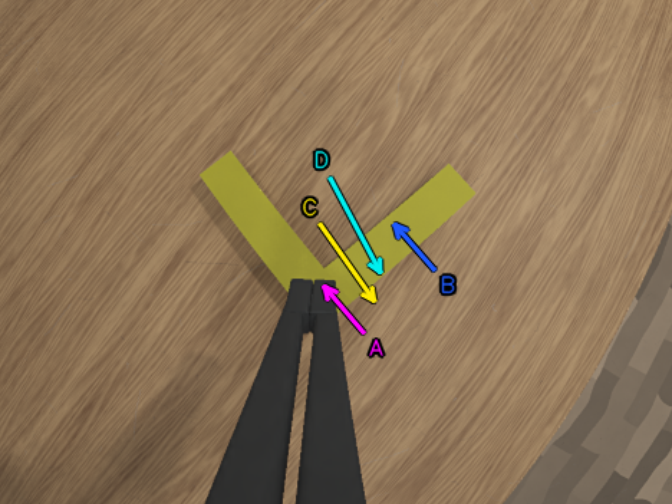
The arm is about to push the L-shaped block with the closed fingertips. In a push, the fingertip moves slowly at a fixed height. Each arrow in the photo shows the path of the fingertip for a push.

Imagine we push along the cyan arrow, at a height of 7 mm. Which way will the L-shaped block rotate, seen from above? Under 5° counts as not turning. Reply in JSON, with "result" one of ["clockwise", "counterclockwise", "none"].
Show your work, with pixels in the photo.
The push goes from (330, 178) to (380, 272).
In the photo, it goes mostly down.
The center of mass is at (331, 236).
The push's line passes right of the center of mass.
Pushing down, right of the center of mass, turns it clockwise.
Answer: {"result": "clockwise"}
